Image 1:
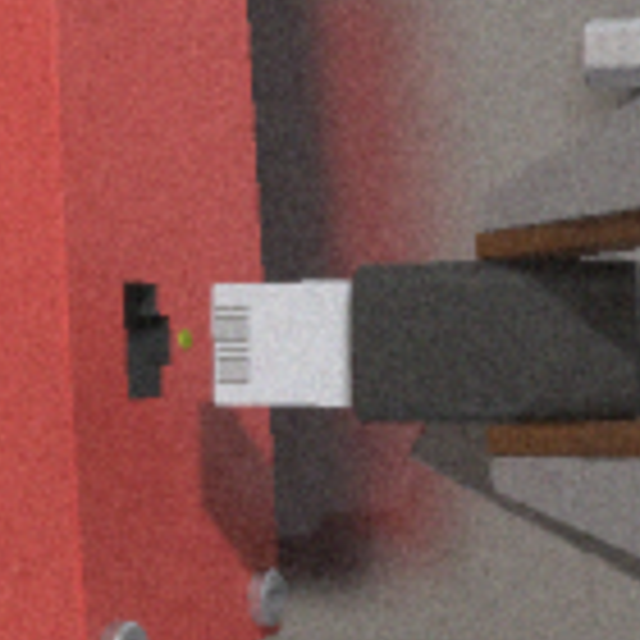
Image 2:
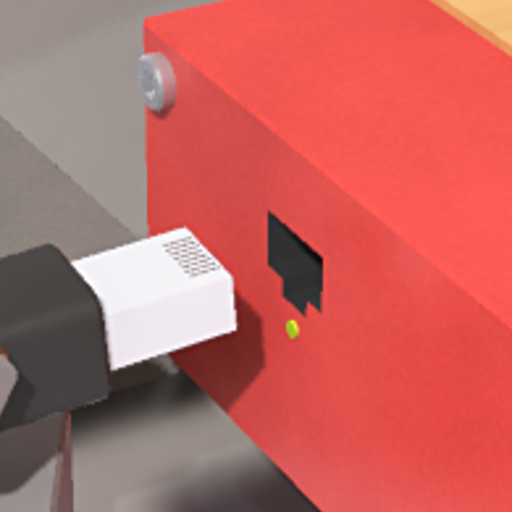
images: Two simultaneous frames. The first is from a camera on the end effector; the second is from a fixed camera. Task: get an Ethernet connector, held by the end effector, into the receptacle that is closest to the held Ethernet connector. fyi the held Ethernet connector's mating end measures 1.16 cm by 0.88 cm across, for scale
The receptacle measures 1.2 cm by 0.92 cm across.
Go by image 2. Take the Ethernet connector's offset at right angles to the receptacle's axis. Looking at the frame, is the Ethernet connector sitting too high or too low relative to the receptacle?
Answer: Too high
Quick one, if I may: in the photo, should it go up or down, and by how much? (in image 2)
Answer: Down, 0.7 mm
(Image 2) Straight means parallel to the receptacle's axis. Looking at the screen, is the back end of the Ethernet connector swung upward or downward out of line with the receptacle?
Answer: downward
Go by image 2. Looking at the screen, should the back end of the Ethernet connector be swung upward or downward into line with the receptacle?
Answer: upward
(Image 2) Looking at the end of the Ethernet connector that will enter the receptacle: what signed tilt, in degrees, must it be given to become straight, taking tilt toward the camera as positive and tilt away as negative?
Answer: -5°
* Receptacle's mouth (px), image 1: [143, 340]
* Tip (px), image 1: [224, 344]
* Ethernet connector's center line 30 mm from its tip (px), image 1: [525, 340]
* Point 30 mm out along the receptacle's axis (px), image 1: [420, 322]
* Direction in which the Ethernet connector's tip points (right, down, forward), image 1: [-0.92, 0.03, 0.39]
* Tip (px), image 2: [212, 277]
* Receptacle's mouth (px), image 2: [294, 261]
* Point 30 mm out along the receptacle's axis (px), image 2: [39, 330]
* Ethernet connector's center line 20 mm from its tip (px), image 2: [37, 332]
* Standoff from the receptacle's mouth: 9.5 mm
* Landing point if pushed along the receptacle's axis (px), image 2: [290, 256]
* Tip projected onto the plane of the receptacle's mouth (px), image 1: [142, 349]
